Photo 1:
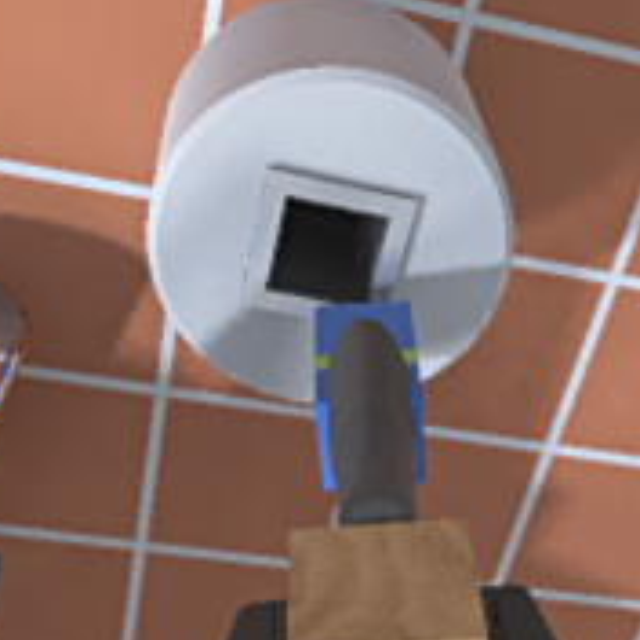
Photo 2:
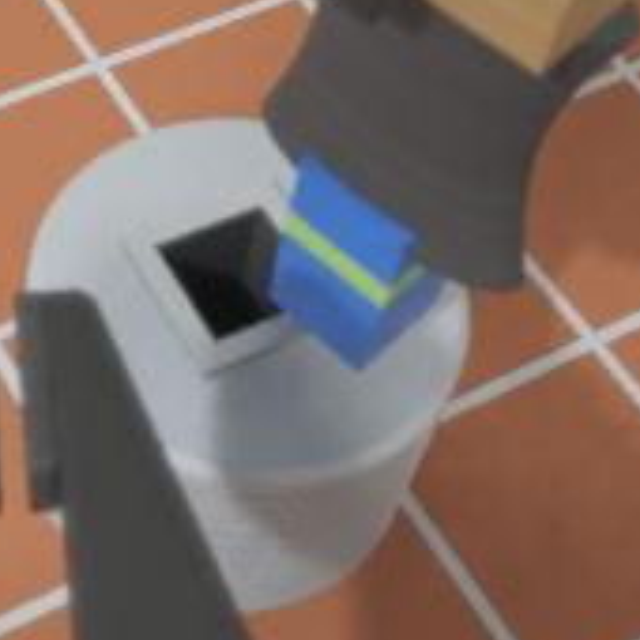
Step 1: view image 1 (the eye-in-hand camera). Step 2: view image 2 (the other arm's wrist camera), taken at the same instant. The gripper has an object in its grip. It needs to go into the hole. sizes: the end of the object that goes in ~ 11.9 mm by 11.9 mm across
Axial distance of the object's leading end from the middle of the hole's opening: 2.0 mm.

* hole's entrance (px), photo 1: x=327, y=254
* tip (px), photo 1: x=364, y=338
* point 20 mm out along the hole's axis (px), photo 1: x=334, y=334
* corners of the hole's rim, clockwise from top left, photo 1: x=288, y=198, x=386, y=219, x=362, y=306, x=269, y=287
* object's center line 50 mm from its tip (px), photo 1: x=383, y=601
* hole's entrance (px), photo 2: x=238, y=271
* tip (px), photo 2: x=349, y=308
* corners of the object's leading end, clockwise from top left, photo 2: x=277, y=305, x=344, y=248, x=422, y=310, x=356, y=371
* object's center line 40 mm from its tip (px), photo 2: x=433, y=44
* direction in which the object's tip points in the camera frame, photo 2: [-0.01, 0.59, 0.81]
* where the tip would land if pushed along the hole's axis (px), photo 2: x=346, y=318
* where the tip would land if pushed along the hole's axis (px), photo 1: x=363, y=331
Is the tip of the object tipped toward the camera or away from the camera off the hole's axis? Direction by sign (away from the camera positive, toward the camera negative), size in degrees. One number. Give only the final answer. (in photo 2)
1
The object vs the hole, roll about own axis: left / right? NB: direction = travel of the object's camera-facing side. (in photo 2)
right
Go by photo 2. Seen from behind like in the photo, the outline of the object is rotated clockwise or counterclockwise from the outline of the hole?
counterclockwise
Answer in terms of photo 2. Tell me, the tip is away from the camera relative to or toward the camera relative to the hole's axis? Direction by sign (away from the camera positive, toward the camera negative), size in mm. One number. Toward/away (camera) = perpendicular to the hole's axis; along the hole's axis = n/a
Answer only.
-2.0
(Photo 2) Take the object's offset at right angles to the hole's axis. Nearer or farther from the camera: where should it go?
farther
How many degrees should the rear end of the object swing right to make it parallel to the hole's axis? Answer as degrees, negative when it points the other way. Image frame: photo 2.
1
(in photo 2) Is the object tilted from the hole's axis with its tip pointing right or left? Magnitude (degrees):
right, 1 degree
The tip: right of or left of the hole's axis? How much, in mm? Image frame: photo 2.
right, 11.8 mm
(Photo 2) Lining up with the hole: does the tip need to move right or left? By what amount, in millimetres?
left, 11.8 mm
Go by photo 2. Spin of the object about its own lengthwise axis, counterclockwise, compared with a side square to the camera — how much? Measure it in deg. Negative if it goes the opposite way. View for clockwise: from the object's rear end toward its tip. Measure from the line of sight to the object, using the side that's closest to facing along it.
-26
